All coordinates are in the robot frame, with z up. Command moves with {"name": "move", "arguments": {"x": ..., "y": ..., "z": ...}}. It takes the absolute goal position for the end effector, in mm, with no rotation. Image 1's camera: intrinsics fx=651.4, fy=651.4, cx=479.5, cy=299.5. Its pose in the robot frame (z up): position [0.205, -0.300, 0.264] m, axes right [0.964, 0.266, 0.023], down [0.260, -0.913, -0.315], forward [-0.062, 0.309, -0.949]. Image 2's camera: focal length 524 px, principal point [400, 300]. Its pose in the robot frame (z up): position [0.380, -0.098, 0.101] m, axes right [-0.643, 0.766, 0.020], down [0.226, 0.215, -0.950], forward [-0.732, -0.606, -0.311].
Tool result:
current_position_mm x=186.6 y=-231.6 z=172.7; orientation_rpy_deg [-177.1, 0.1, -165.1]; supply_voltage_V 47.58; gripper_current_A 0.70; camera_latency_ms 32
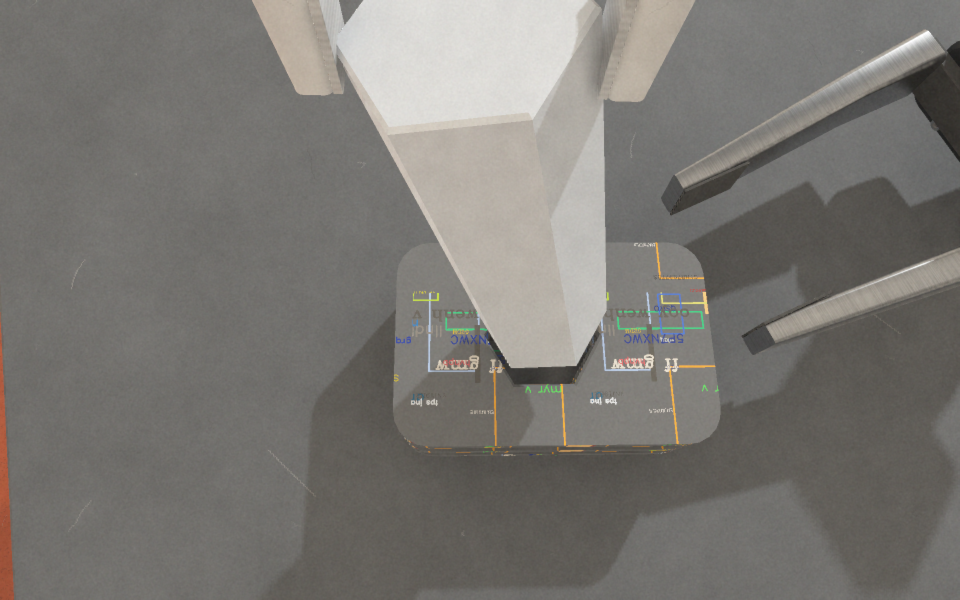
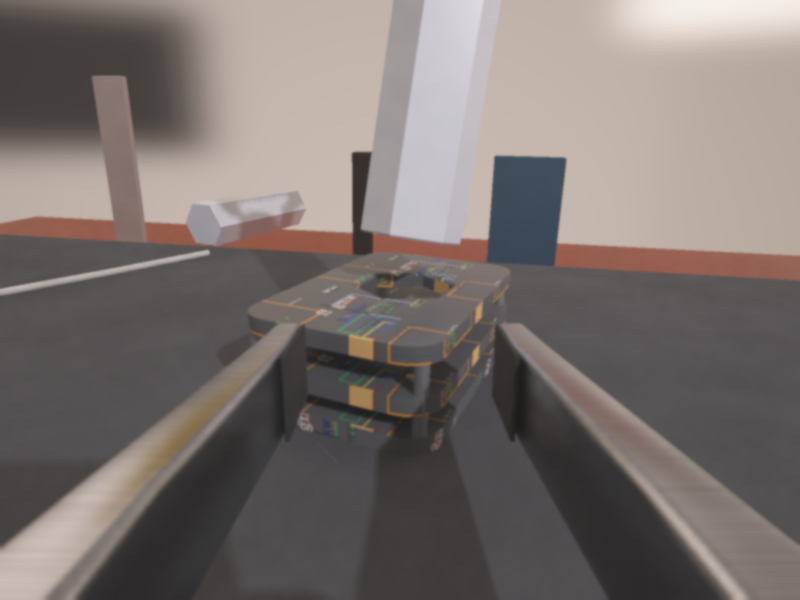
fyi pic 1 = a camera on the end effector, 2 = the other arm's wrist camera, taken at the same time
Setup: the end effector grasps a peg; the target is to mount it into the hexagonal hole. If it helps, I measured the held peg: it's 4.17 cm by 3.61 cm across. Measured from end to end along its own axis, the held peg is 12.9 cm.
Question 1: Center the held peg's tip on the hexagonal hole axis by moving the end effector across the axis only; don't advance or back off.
{"name": "move", "arguments": {"x": 189.1, "y": -232.1, "z": 172.7}}
